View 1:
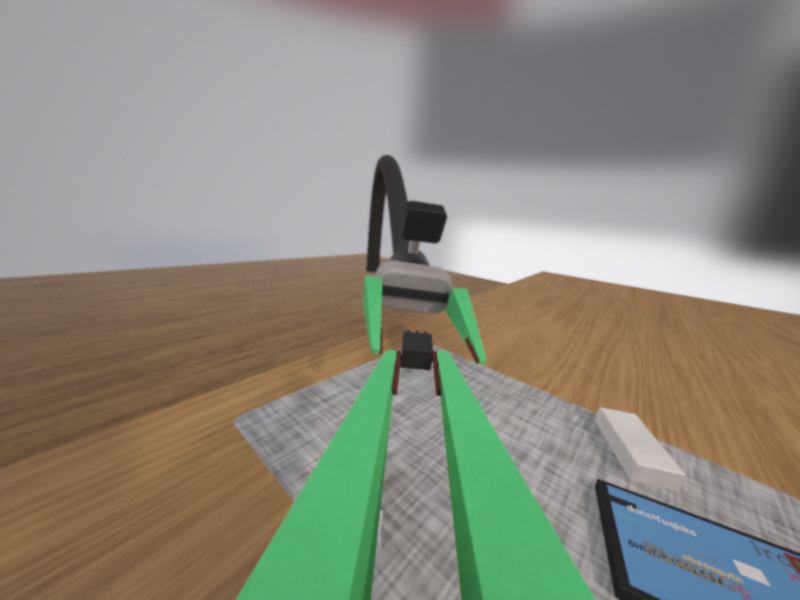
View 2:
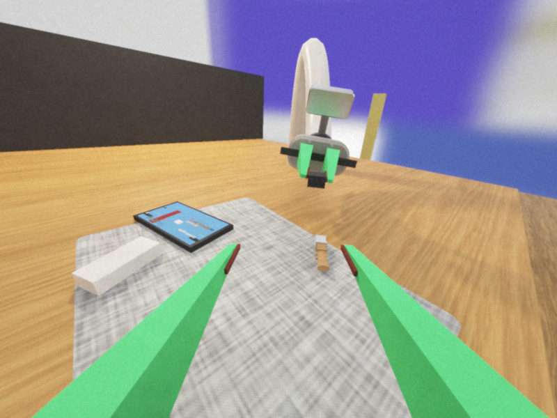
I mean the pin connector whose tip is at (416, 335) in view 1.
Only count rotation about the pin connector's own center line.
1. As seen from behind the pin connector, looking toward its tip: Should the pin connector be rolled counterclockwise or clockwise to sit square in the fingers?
Counterclockwise

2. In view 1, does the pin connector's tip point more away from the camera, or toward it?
Away

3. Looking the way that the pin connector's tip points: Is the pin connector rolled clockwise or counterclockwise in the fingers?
Clockwise

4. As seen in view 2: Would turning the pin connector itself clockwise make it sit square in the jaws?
Yes
